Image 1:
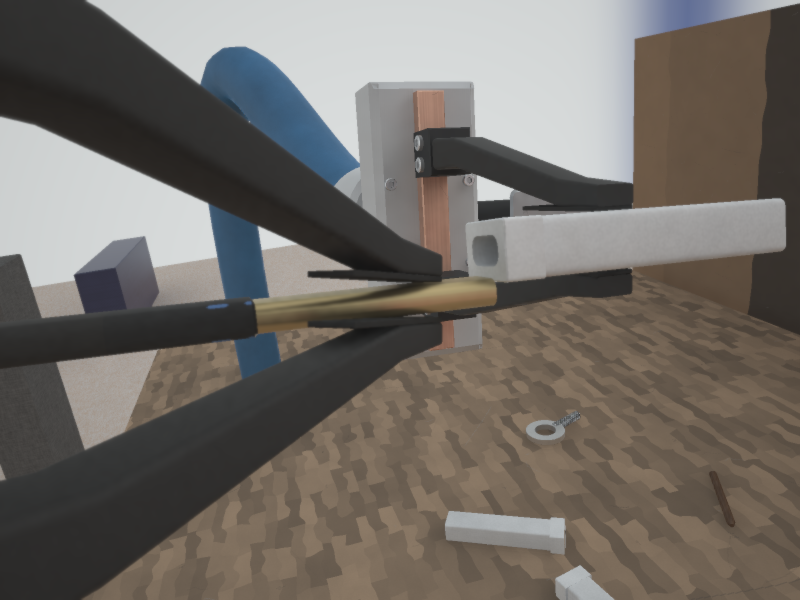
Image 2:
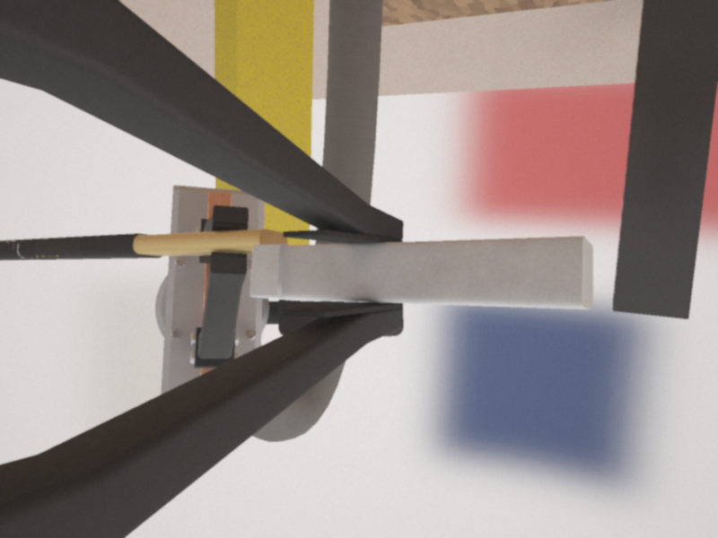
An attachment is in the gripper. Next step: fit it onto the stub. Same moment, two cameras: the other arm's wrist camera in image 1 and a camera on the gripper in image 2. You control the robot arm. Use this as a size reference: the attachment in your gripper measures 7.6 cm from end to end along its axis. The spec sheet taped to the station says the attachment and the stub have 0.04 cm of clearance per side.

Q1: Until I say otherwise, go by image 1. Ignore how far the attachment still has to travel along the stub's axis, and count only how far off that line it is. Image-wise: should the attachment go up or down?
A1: Down
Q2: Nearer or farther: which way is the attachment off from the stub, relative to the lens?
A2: Nearer
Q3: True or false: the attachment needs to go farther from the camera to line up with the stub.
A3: True
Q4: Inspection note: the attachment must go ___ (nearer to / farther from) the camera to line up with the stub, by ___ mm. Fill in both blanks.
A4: Farther from, 1.0 mm
